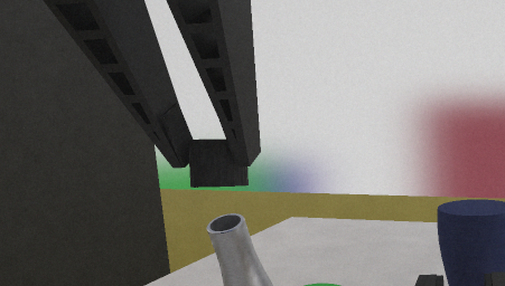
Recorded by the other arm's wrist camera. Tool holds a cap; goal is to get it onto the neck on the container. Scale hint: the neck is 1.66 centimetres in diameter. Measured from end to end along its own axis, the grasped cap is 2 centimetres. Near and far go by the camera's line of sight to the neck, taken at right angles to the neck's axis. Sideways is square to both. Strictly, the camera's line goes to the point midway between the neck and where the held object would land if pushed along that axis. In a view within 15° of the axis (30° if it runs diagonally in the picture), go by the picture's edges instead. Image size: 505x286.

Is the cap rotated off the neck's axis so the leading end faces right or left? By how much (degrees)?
Left, 15.0 deg
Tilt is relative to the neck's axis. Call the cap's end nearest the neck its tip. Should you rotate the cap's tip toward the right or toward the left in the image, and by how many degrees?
Toward the right, 15.0°
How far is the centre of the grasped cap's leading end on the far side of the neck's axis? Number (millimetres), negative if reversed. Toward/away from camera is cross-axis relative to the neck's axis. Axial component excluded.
-3
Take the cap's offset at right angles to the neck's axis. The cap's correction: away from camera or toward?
Away from the camera.
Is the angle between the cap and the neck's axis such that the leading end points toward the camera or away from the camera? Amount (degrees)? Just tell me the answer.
Toward, 23.9 deg
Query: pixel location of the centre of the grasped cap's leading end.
[220, 186]
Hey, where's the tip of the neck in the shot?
[225, 222]
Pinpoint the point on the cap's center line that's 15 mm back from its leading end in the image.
[218, 151]
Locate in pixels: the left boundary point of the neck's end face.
[206, 228]
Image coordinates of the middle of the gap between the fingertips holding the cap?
[217, 159]
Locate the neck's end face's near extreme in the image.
[228, 231]
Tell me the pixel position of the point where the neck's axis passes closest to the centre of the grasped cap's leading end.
[212, 185]
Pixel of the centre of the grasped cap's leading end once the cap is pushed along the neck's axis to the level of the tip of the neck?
[232, 223]
